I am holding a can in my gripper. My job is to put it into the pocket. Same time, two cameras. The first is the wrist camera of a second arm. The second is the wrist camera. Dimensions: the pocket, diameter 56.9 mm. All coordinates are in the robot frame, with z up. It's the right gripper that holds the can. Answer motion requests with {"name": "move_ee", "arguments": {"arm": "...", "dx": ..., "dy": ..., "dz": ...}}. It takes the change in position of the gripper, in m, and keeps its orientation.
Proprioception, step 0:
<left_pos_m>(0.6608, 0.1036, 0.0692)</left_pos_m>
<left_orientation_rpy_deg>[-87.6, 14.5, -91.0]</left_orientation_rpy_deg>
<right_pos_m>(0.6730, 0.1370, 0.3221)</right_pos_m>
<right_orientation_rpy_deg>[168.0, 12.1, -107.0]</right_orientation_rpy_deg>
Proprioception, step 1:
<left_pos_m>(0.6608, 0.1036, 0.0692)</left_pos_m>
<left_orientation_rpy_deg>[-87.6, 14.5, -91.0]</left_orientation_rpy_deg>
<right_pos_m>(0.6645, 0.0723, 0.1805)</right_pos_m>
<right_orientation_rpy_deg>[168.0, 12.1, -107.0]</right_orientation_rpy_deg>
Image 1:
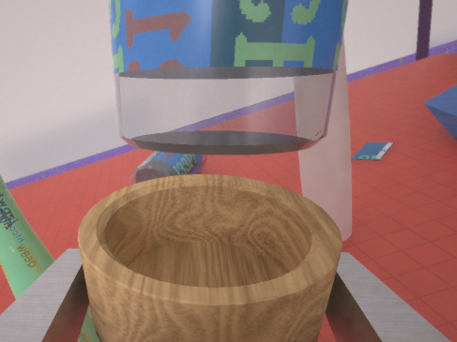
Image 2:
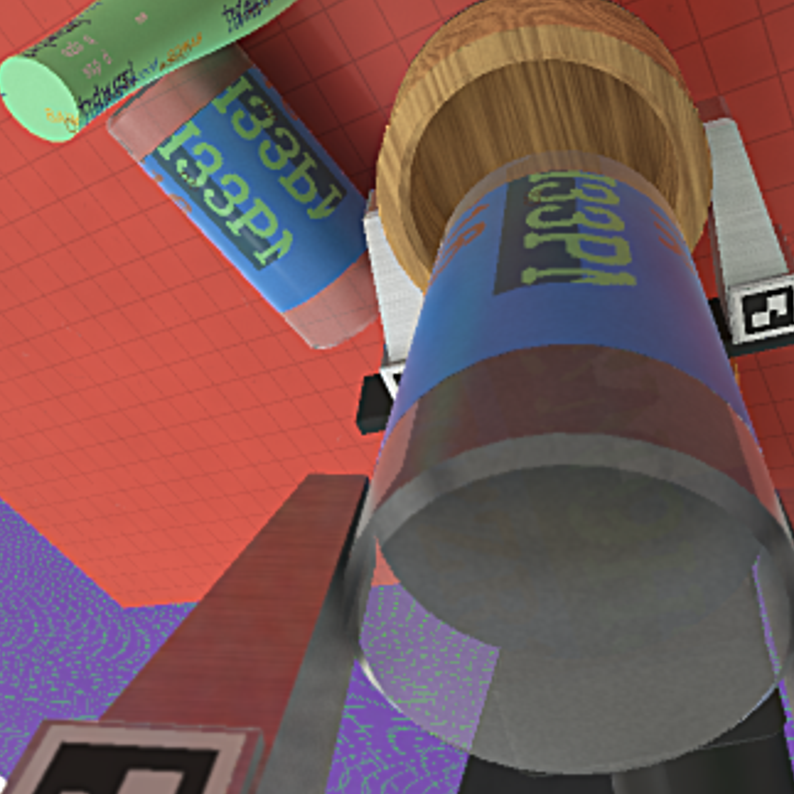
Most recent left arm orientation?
[-87.6, 14.5, -91.0]

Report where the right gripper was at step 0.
(0.6730, 0.1370, 0.3221)
